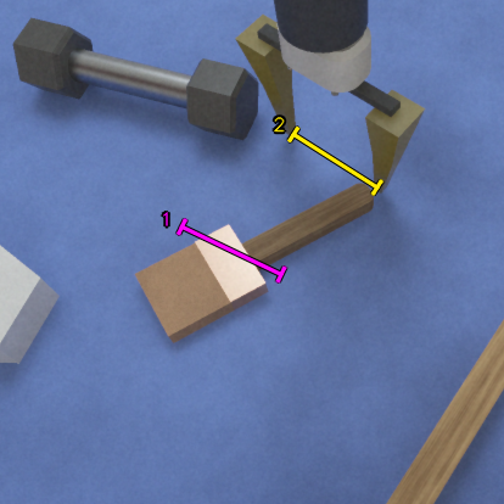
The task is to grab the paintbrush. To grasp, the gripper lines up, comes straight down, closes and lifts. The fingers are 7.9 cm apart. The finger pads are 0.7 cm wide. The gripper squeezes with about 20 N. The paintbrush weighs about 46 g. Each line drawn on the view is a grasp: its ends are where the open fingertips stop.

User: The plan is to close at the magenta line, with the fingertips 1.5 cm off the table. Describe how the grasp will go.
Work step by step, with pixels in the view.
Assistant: Open fingertips: (181, 226) and (281, 274)
Way in: clear.
Between the pads: nothing. They close 0.2 cm short of it.
Answer: The fingers miss it, and close on air.
